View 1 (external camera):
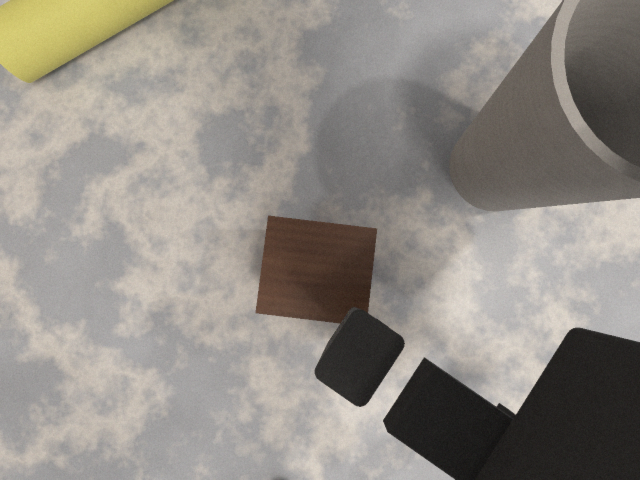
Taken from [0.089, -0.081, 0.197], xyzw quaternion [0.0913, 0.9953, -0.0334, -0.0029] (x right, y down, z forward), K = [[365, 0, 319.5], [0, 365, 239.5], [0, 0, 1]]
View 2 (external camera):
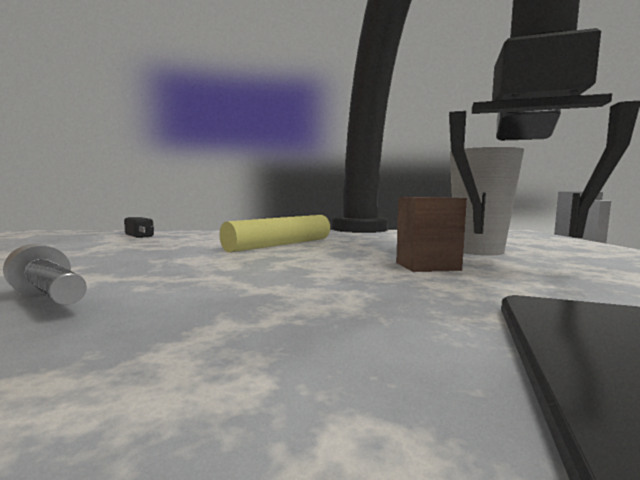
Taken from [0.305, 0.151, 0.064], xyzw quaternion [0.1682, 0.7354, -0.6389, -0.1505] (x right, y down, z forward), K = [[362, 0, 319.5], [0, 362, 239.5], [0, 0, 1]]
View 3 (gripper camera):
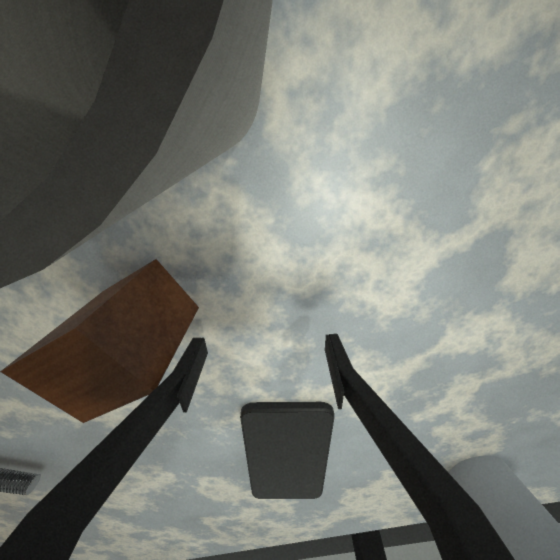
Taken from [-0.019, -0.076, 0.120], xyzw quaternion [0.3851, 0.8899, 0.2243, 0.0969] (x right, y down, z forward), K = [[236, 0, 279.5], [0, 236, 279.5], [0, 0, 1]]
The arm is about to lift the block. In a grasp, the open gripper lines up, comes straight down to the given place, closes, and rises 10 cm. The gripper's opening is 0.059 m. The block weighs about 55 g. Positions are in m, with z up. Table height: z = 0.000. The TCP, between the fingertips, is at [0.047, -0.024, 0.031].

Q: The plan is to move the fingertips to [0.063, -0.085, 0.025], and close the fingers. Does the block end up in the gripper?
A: No.

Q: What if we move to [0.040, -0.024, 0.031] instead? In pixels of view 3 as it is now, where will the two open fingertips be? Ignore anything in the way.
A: [214, 337] and [335, 334]

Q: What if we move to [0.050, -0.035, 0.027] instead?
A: [186, 331] and [304, 328]

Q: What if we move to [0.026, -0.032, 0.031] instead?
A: [219, 310] and [349, 307]

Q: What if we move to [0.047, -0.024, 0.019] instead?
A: [212, 328] and [321, 325]
